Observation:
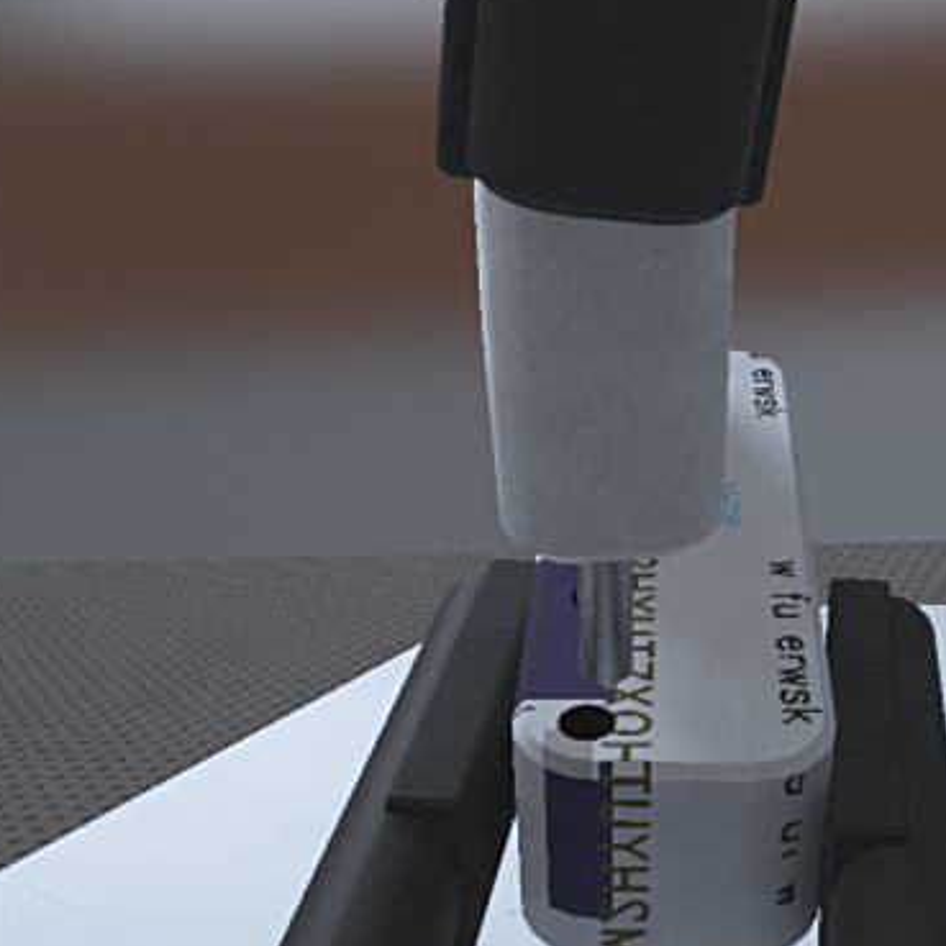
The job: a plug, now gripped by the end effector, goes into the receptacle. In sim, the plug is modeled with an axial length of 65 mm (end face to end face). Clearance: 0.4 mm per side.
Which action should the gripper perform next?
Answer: Tilt the plug's rear end 2 deg farther from the camera, pivoting on its leading end. Turn it 9 deg clockwise, as seen from its rear end. Then slide it straight in.
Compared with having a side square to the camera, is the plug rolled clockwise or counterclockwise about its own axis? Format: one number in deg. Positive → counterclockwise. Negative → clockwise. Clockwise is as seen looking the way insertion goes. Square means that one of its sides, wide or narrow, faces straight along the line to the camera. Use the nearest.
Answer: 5
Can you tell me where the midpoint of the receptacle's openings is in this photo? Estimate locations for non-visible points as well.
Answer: (592, 656)
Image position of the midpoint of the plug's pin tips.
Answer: (595, 605)
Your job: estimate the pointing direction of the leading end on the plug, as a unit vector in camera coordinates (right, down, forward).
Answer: [-0.04, 0.84, 0.55]
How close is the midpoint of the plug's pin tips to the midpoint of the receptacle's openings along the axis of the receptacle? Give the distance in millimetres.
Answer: 5.6 mm
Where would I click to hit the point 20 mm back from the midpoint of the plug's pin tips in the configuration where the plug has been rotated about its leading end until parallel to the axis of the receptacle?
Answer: (593, 403)
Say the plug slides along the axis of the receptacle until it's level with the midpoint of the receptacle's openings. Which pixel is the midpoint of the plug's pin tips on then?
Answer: (595, 656)
